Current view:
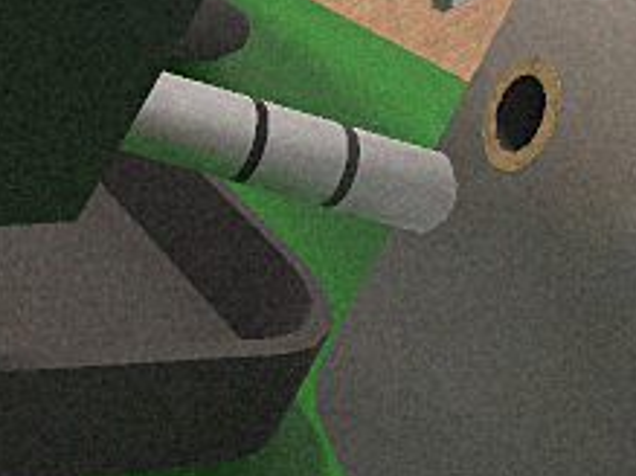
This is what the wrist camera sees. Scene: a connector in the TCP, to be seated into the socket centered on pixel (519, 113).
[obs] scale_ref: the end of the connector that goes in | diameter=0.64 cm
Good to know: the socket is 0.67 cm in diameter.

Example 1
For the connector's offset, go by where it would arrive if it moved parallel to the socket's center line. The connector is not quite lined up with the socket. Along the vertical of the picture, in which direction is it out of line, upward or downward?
Downward

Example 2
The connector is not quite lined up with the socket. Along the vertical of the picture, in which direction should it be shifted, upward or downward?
Upward

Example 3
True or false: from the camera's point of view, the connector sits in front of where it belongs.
True

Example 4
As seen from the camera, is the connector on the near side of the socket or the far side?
near

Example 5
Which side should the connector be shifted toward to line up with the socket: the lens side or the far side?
the far side
